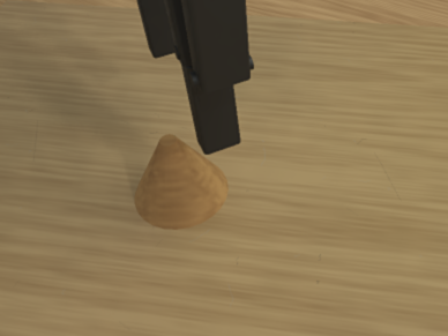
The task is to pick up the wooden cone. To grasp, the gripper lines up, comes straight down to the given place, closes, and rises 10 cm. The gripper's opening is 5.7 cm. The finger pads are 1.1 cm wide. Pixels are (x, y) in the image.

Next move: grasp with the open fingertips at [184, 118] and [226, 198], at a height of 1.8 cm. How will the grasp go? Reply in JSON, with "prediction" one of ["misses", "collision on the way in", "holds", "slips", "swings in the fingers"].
{"prediction": "slips"}
